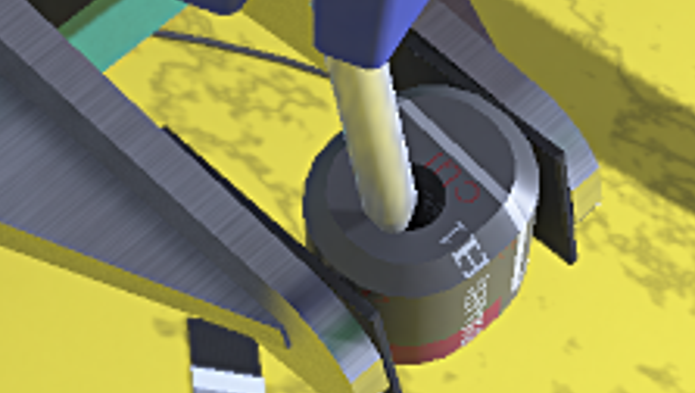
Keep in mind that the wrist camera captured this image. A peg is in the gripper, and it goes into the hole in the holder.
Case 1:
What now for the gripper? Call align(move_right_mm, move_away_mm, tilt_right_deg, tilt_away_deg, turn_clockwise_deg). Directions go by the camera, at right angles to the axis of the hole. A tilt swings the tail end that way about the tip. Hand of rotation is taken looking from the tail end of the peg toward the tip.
align(1.0, 2.3, 9, -15, 0)
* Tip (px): (394, 221)
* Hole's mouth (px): (408, 196)
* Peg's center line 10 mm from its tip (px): (372, 130)
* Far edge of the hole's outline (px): (408, 162)
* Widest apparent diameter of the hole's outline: 76 px
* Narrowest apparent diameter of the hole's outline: 68 px
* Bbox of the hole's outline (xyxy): [370, 162, 445, 230]
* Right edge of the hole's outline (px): (446, 196)
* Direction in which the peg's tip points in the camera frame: [0.19, 0.60, 0.78]
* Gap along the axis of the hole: 0 mm
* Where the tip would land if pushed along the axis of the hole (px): (394, 223)
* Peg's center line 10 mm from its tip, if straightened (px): (393, 159)
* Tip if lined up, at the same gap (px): (408, 193)
